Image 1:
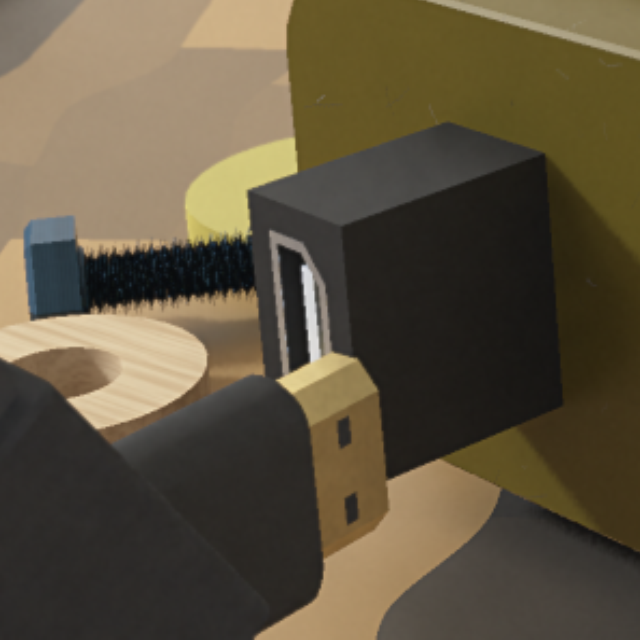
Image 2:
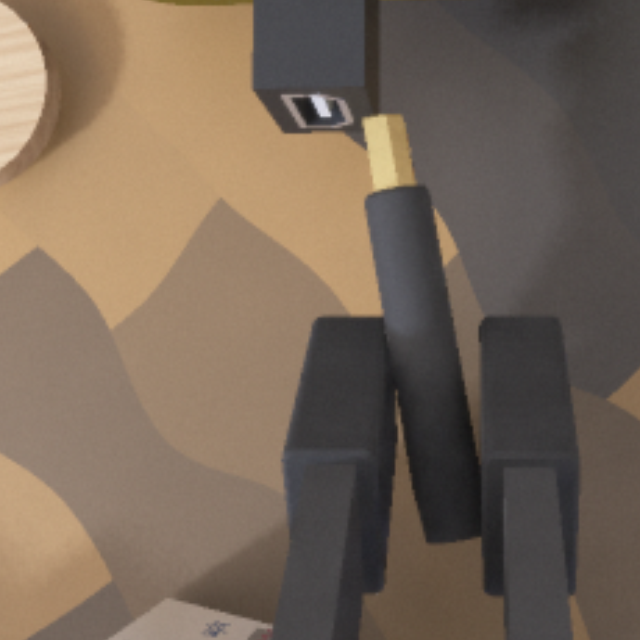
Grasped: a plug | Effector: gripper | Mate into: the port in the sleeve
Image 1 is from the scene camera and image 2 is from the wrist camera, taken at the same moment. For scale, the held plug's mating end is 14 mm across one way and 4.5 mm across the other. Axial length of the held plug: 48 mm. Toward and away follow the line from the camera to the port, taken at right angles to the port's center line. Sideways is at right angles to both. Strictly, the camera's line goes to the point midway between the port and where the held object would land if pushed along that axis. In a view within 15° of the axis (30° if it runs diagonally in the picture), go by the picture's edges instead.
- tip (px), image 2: (386, 127)

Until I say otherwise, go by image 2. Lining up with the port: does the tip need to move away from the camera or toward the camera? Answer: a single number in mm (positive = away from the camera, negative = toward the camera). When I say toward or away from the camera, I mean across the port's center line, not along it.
-5.6
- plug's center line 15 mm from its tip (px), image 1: (225, 518)
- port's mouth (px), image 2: (320, 111)
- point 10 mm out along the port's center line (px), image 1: (199, 378)

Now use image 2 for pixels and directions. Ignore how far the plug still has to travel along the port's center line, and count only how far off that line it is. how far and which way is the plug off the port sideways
7.8 mm right

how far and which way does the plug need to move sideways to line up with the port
7.8 mm left

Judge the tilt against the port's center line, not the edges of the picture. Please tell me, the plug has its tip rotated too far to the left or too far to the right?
Too far to the left.

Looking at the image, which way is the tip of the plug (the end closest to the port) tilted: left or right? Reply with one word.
left
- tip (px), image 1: (364, 442)
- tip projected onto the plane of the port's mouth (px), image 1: (369, 440)
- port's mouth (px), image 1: (304, 338)
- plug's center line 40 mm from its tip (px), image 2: (444, 460)
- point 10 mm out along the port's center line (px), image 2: (319, 196)

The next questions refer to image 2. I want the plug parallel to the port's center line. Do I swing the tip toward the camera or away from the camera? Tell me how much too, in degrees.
toward, 1°
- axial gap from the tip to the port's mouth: 0.5 mm
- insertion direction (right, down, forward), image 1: [0.79, -0.21, 0.58]

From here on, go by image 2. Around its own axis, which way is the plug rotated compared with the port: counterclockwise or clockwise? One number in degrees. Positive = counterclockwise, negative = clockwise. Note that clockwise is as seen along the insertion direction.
1
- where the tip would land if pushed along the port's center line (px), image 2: (386, 123)

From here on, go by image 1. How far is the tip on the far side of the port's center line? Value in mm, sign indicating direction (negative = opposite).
-3.4

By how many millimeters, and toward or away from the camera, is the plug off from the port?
3.4 mm toward the camera.
